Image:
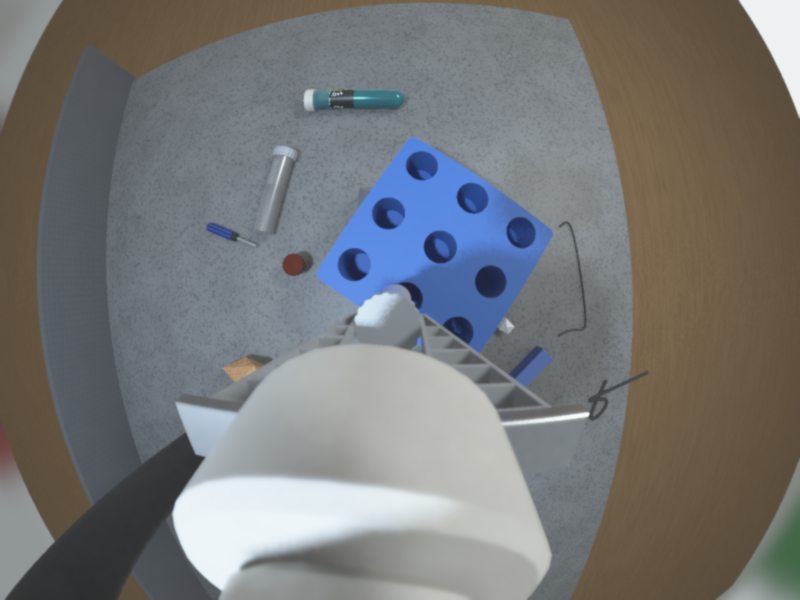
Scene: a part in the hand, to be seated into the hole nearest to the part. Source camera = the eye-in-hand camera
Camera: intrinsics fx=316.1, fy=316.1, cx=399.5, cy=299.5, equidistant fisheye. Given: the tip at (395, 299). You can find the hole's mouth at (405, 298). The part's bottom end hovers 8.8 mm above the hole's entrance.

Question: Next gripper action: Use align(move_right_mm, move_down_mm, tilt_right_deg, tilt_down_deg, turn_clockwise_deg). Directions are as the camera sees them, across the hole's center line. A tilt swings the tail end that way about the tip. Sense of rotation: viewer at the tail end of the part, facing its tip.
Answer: align(9.6, -0.5, 0, -4, 0)

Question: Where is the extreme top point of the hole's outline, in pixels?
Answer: (406, 281)

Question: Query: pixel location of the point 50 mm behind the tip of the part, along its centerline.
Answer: (393, 307)

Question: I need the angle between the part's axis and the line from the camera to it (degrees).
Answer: 7°

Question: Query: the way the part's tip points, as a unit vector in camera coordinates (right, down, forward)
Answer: [0.02, -0.11, 0.99]

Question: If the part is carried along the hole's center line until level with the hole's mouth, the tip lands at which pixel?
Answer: (395, 299)

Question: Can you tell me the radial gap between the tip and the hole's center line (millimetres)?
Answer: 9.7 mm
